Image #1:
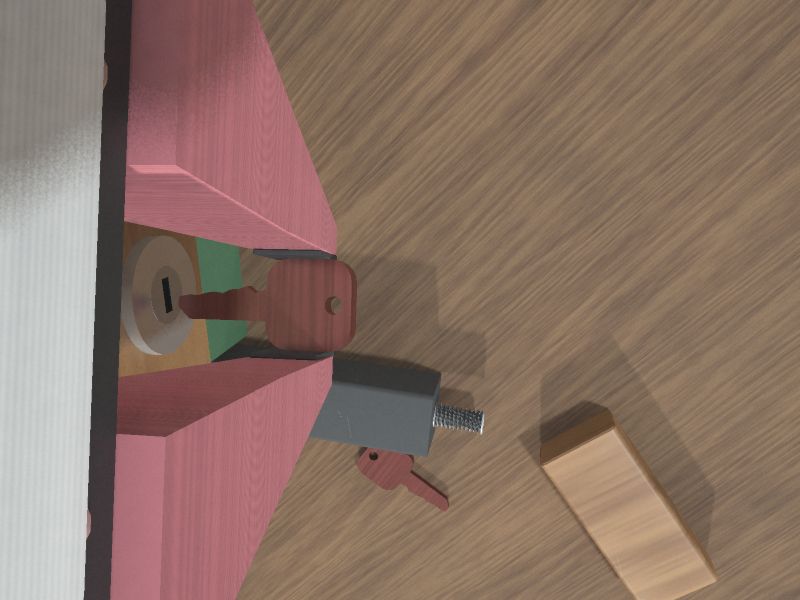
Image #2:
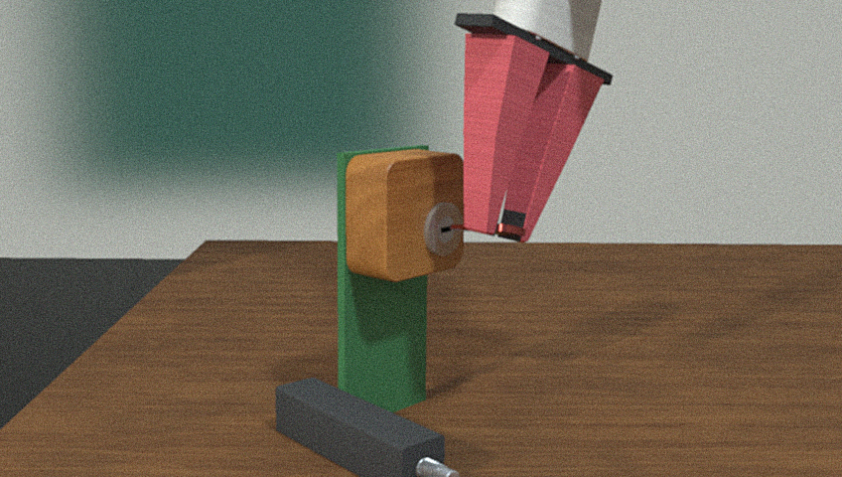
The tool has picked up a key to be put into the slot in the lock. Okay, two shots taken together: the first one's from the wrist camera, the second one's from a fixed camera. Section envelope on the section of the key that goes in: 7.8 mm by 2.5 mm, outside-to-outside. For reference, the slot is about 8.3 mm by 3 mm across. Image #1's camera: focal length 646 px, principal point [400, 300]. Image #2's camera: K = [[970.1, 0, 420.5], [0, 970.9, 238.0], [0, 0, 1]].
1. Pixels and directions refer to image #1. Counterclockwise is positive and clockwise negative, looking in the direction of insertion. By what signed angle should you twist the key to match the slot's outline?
+16°
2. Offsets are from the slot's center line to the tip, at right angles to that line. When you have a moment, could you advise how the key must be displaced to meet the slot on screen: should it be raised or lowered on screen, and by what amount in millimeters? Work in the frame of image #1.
Raised, 1 mm
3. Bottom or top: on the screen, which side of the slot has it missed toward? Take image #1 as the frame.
bottom
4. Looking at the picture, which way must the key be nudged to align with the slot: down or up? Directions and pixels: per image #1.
Up
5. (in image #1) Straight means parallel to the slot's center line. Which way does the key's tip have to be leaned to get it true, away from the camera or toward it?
Toward
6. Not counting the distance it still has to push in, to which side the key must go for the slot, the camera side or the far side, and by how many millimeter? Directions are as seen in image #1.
To the far side, 2 mm.
